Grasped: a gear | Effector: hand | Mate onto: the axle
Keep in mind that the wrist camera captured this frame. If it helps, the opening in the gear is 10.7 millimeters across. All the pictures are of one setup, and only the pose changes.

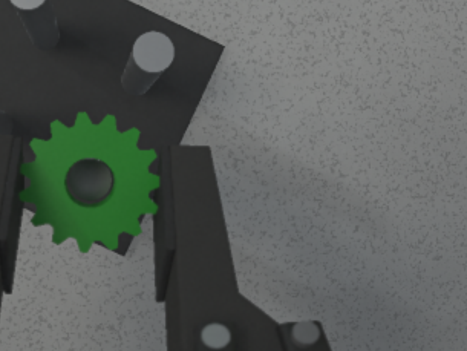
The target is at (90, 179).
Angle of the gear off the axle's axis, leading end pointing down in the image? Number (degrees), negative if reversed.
0
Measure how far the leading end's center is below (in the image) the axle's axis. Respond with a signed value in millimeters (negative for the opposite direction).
0.0

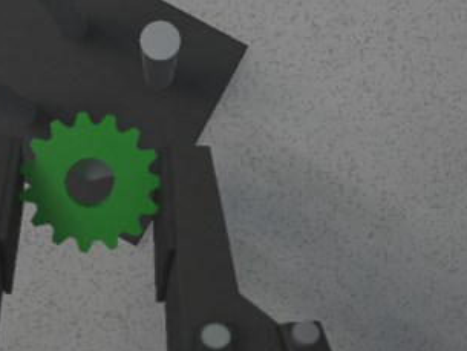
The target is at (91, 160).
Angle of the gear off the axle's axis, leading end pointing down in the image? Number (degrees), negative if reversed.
-1
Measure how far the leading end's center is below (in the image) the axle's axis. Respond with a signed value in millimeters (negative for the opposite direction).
4.8

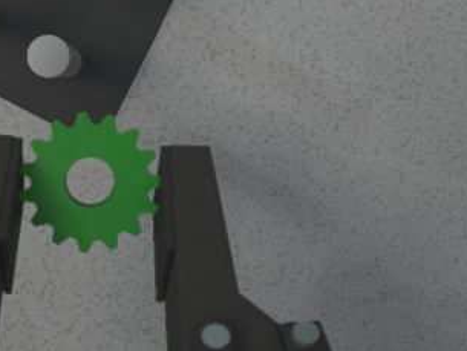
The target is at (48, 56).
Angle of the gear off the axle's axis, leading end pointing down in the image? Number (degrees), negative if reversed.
7
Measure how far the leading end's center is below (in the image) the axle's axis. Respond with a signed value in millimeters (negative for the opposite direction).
28.4

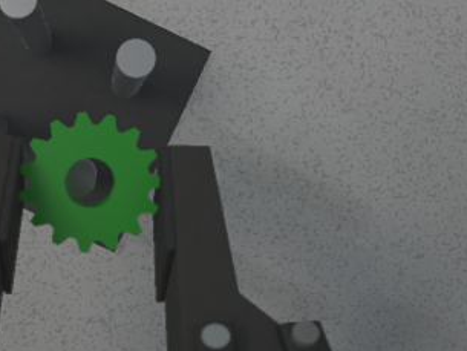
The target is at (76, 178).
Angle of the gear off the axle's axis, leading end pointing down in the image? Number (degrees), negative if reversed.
0
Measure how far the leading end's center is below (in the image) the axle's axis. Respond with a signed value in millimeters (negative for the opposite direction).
-0.1

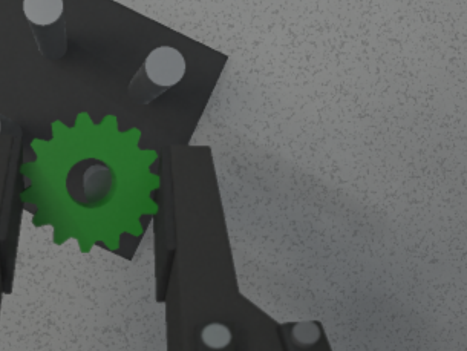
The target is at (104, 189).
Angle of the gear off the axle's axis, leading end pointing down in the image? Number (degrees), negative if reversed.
0
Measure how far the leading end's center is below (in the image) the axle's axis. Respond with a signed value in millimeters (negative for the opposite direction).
-2.8

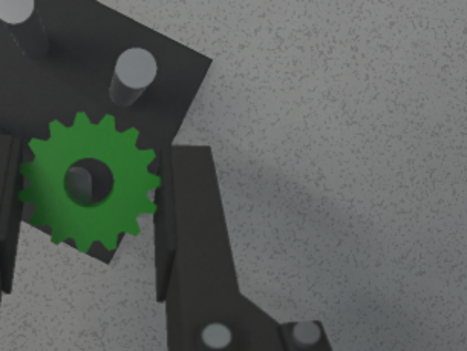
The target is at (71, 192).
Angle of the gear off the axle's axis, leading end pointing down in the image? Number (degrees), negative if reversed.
0
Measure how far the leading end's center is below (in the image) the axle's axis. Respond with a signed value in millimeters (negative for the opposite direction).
-3.2
